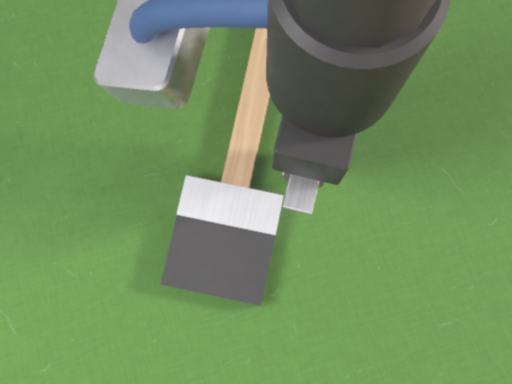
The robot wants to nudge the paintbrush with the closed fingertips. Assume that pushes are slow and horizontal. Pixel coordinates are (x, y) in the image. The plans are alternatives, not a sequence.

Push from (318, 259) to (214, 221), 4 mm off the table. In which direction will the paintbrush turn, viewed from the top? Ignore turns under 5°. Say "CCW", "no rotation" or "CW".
CW

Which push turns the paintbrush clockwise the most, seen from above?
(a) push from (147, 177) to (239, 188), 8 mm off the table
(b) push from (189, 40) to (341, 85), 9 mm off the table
(b)

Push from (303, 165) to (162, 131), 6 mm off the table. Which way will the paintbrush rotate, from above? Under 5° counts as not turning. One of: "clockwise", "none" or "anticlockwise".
anticlockwise

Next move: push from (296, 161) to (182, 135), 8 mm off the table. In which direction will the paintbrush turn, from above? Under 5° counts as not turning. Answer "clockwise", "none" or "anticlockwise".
anticlockwise

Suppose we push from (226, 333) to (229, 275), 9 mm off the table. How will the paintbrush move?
It slides along with almost no turn.

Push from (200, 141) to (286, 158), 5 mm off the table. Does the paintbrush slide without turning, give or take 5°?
No.

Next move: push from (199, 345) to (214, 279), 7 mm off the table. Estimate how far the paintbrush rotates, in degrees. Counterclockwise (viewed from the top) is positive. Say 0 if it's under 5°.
0

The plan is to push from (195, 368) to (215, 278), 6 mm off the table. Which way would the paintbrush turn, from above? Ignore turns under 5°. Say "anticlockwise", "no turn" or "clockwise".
no turn

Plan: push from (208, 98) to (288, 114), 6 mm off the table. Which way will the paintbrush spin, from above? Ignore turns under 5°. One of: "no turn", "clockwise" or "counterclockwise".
clockwise

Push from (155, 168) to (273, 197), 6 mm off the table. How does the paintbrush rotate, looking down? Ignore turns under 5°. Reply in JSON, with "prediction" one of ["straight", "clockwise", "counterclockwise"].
{"prediction": "straight"}

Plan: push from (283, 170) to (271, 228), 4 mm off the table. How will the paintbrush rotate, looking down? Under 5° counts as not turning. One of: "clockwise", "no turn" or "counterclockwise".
clockwise

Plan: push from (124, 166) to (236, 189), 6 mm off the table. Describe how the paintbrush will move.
It slides along with almost no turn.
